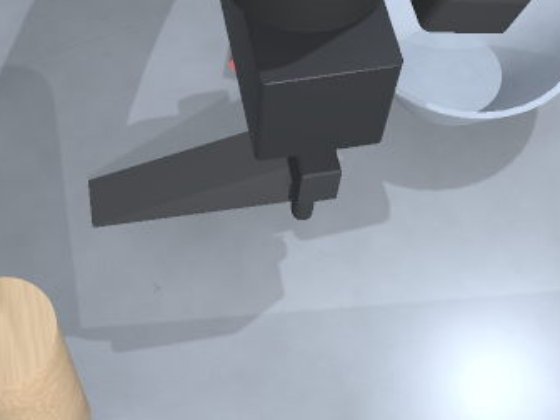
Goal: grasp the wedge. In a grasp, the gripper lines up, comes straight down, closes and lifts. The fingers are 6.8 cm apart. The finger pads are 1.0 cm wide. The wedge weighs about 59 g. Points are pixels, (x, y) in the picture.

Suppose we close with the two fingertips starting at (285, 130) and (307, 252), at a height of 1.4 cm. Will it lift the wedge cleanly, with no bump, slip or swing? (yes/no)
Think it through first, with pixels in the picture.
Way in: clear.
The fingers overlap it by 2.7 cm from their tips.
Width at the pads: 2.6 cm
Once gripped, the pads press on it about 5° from head-on.
Weight: about 59 g
Center of mass: (234, 172), 2.9 cm horizontally from the middle of where it's gripped
The pads can hold that.
Answer: yes
